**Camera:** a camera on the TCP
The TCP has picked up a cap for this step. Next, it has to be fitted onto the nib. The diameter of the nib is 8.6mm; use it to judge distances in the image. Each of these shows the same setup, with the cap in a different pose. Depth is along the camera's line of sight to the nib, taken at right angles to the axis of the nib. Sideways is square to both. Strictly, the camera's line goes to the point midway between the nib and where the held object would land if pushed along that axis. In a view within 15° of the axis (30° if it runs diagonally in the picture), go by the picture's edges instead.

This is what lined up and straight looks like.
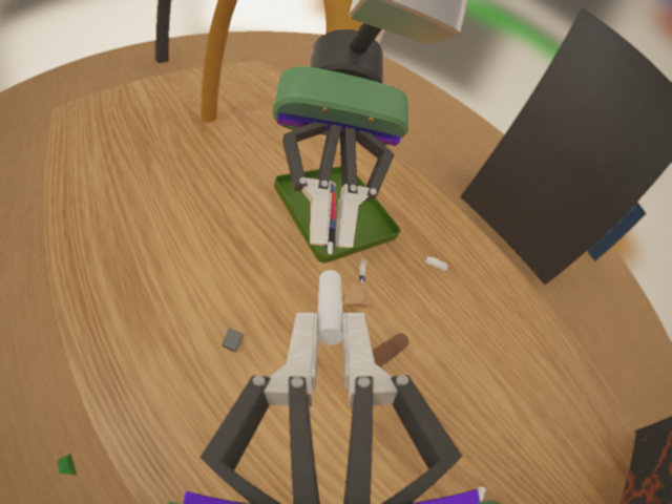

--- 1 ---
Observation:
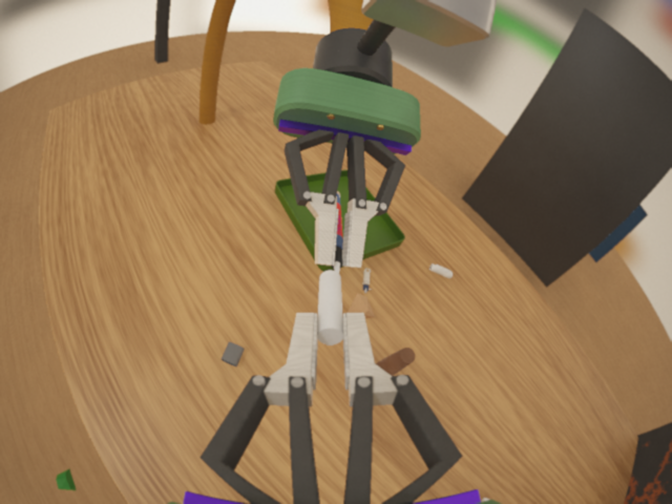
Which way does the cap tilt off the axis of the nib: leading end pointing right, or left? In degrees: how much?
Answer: 0°

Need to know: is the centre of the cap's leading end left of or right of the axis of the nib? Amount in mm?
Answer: left, 4.2 mm

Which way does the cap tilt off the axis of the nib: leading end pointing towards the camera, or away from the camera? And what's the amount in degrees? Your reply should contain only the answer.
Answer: 0°

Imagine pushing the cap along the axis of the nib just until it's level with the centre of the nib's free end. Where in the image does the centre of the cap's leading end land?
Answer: (330, 270)

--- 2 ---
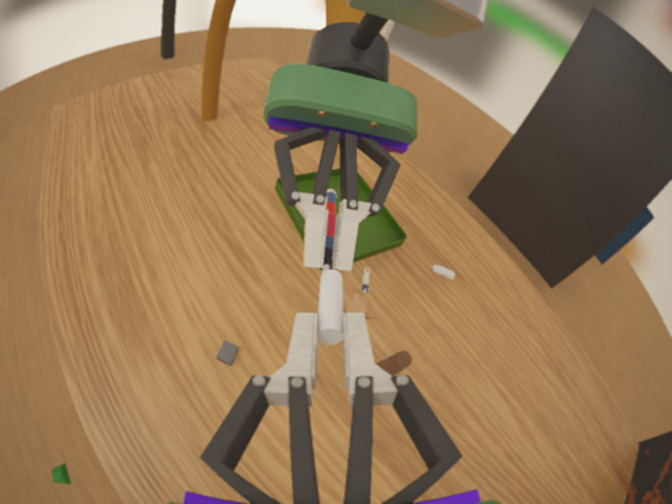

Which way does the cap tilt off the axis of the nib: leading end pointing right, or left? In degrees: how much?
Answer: 0°

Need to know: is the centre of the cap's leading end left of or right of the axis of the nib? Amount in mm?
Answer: right, 3.7 mm

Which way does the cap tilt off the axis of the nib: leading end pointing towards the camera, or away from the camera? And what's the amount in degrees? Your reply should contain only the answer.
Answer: 0°

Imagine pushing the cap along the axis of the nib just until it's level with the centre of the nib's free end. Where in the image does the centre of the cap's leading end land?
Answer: (331, 275)

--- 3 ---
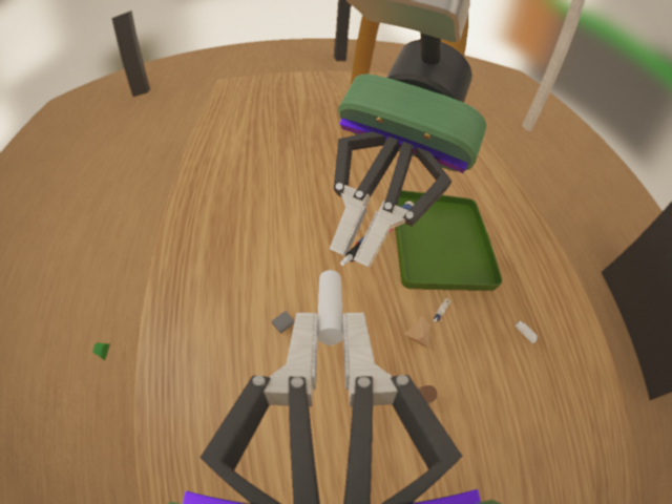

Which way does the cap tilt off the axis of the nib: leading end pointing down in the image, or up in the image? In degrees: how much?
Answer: up, 28°

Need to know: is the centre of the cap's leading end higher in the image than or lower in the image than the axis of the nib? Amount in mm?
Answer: lower, 2.3 mm

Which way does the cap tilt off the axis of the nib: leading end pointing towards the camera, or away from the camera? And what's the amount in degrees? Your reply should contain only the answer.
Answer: away, 21°

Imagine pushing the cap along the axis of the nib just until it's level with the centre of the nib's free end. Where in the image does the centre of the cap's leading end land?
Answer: (347, 263)

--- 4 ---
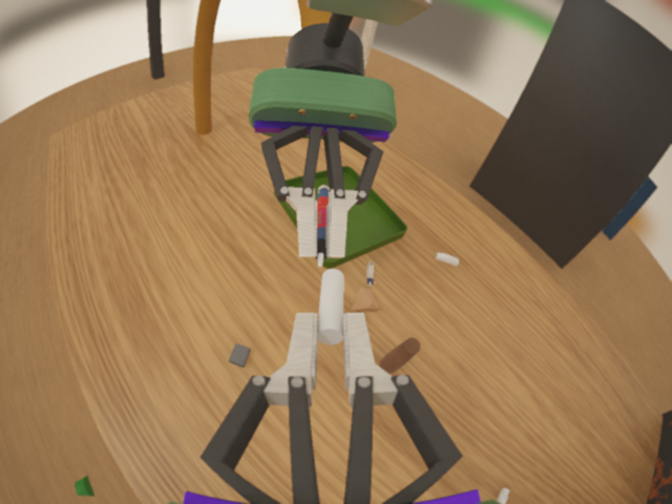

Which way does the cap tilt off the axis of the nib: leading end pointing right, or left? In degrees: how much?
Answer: right, 2°

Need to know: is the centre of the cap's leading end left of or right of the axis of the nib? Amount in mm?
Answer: right, 8.0 mm

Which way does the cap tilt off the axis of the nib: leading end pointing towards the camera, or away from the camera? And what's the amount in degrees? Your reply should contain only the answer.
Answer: towards, 2°

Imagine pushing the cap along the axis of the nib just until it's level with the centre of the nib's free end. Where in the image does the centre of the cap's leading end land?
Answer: (332, 264)

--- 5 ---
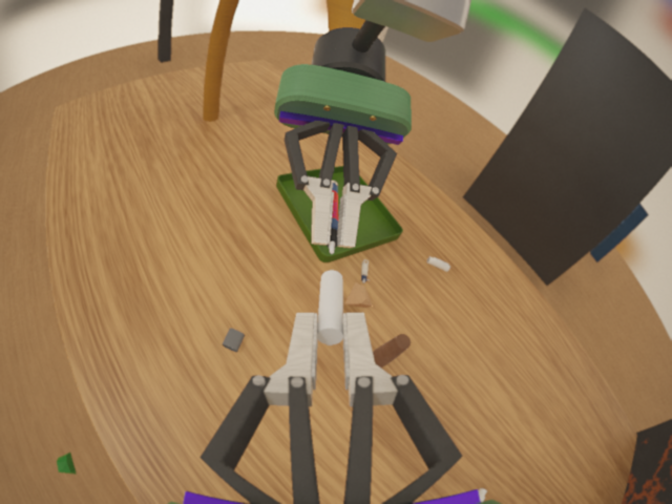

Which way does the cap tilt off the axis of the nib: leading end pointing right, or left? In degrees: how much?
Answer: right, 1°

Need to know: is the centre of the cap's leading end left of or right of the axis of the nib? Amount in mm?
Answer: right, 0.1 mm

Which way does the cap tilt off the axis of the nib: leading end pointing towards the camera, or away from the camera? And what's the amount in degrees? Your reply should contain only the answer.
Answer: 0°

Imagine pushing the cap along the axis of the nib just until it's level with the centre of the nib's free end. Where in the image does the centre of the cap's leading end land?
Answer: (332, 253)

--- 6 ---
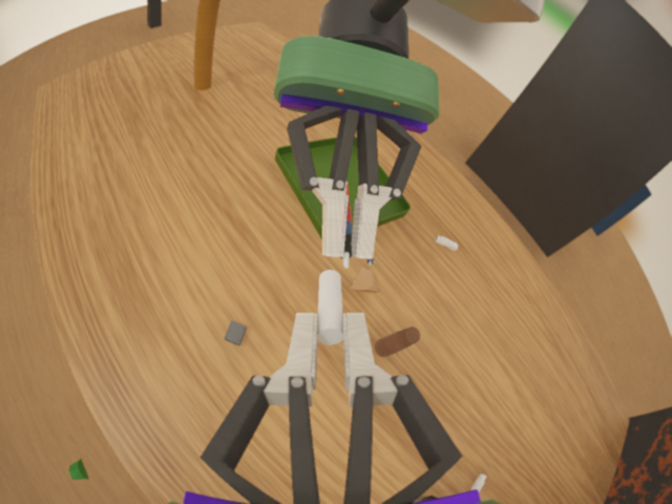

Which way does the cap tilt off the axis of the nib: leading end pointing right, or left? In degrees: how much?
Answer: 0°

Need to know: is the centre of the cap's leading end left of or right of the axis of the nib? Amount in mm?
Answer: left, 9.7 mm

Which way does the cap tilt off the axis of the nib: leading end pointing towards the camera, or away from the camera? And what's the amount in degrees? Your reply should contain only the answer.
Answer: away, 8°

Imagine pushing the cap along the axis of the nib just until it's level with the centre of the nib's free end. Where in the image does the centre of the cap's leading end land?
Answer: (330, 275)
